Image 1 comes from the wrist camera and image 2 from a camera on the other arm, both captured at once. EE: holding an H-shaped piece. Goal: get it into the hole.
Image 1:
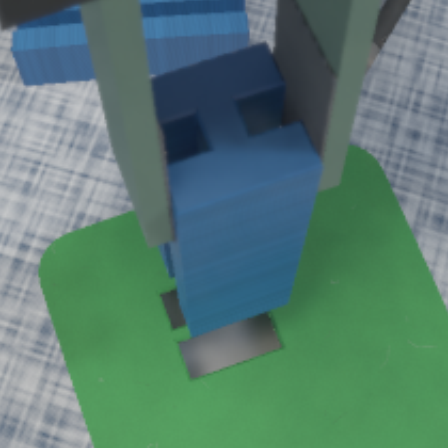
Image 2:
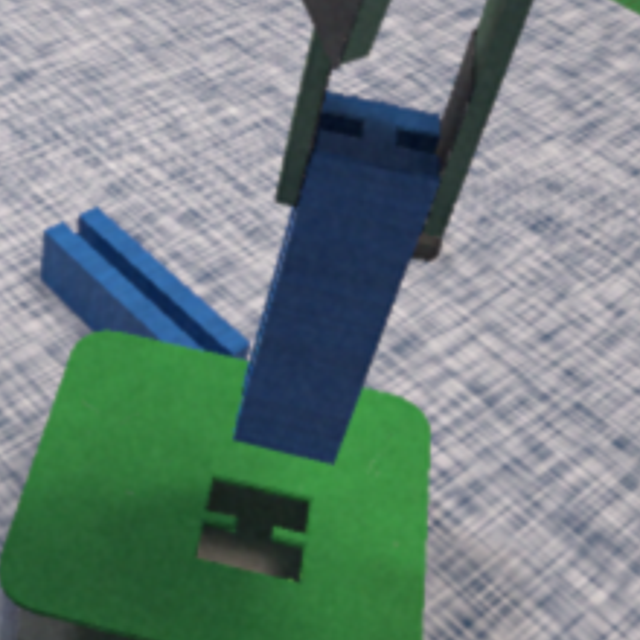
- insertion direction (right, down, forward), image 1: [0.03, 0.25, 0.97]
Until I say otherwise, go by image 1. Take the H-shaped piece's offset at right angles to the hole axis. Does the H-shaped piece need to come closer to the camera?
No.
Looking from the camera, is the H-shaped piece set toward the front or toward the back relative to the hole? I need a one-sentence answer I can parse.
It is set toward the front.
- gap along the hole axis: 43.9 mm
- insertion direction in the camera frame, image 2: [-0.08, 0.70, 0.71]
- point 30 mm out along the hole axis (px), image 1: (219, 285)
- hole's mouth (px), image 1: (220, 318)
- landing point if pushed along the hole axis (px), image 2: (256, 519)
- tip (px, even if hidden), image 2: (287, 418)
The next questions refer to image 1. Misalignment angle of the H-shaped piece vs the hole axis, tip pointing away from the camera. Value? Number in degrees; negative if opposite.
3.2
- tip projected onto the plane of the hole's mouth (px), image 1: (223, 326)
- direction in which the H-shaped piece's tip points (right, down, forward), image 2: [-0.11, 0.73, 0.67]
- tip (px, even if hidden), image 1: (222, 275)
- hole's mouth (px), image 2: (255, 526)
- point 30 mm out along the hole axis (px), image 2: (276, 459)
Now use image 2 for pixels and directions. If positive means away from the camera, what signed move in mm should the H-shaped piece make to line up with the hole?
-2.4 mm
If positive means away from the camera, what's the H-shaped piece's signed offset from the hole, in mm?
+2.4 mm
